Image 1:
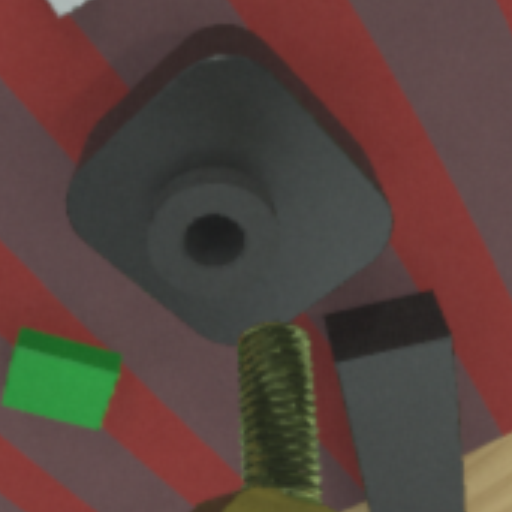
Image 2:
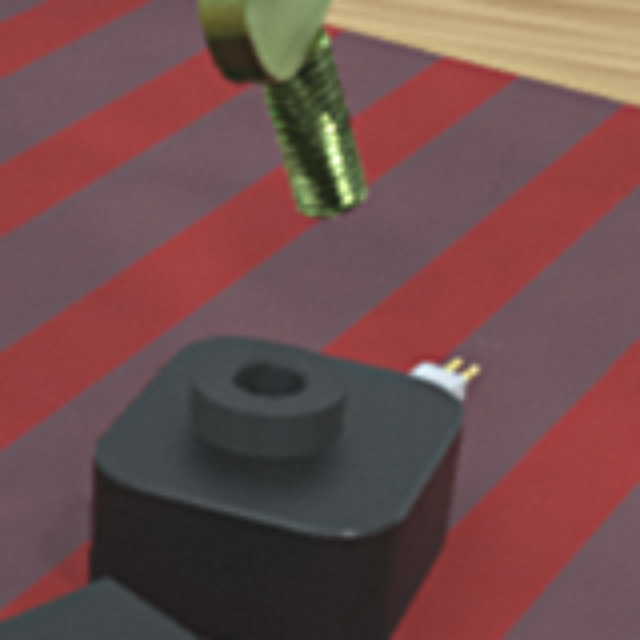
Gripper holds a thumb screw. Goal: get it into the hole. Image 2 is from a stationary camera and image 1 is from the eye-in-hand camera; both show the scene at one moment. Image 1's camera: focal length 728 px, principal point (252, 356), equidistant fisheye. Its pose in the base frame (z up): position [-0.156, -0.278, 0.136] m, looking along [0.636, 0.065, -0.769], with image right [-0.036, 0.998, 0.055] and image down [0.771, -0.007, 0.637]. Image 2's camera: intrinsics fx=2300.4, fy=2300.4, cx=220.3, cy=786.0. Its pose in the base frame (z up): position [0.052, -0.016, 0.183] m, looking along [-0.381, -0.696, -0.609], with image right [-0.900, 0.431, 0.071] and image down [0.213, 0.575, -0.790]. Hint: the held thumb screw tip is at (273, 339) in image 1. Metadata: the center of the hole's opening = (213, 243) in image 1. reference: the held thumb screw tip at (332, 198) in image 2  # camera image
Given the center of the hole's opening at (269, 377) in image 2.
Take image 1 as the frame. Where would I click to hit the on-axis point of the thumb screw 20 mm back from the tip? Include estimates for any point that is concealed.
(281, 479)
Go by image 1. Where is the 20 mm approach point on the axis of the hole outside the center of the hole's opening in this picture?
(215, 312)
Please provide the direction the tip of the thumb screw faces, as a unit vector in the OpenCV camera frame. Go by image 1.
[-0.04, -0.87, 0.49]
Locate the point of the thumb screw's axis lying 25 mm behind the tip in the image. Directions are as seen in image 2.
(287, 31)
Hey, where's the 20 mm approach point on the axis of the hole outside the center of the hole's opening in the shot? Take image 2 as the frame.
(281, 247)
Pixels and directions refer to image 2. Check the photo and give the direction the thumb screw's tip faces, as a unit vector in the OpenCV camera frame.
[0.26, 0.66, 0.70]
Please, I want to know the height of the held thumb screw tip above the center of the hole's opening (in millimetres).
30.0 mm
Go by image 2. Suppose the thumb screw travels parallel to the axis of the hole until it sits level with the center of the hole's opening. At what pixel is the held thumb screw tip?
(310, 399)
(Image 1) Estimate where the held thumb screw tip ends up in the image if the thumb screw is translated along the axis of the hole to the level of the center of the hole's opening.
(259, 229)
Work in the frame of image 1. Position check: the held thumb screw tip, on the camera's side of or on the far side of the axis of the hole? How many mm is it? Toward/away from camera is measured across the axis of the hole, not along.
Camera's side, 2.1 mm
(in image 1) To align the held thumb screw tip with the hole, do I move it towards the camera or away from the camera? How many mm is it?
Away, 2.1 mm
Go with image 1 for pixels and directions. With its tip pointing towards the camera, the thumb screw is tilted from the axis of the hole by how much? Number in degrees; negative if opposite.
21
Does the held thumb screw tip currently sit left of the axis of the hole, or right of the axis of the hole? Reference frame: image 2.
Right
